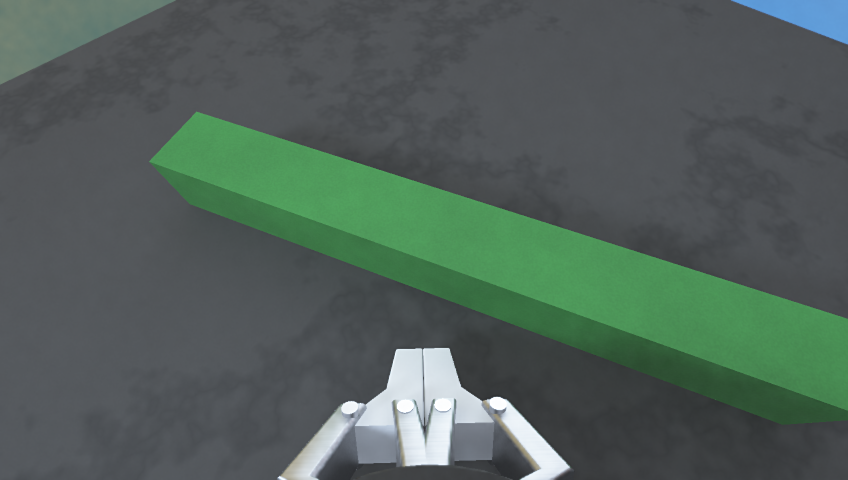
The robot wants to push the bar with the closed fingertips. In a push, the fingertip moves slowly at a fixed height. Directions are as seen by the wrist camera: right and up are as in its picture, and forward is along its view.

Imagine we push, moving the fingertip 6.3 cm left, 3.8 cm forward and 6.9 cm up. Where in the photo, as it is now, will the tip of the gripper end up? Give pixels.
(284, 184)

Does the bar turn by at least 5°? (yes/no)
yes
